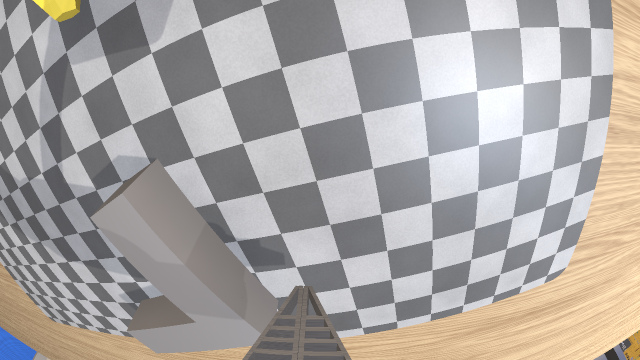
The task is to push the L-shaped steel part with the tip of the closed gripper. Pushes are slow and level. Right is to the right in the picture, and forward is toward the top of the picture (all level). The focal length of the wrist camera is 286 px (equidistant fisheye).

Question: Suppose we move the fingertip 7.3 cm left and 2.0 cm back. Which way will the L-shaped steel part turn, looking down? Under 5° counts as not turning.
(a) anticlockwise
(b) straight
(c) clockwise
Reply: b

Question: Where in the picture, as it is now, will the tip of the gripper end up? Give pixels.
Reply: (170, 301)
